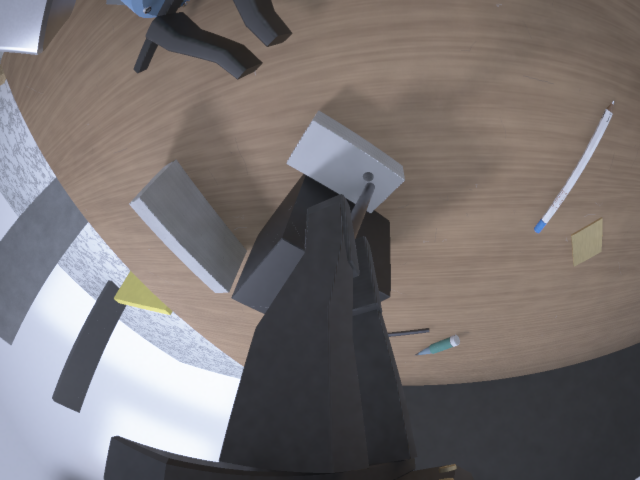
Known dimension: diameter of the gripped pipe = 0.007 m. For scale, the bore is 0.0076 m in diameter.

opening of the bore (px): (368, 176)
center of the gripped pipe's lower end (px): (370, 187)
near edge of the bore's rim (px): (368, 171)
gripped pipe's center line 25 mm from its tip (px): (364, 199)
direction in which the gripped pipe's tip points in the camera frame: [0.30, -0.48, 0.82]
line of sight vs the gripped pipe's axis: 19°
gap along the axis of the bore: 1.3 mm
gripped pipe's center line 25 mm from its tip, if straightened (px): (369, 210)
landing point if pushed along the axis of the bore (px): (370, 186)
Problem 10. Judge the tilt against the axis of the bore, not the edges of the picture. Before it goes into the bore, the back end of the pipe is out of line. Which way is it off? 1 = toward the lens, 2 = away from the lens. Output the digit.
1
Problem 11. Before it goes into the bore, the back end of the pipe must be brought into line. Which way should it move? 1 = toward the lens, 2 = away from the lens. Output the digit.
2
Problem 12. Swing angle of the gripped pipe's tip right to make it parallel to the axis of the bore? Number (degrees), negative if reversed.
-7
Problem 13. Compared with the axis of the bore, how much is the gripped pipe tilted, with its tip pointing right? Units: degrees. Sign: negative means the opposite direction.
7
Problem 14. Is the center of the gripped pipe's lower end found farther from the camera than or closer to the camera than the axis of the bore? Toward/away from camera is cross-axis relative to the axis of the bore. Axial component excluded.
farther
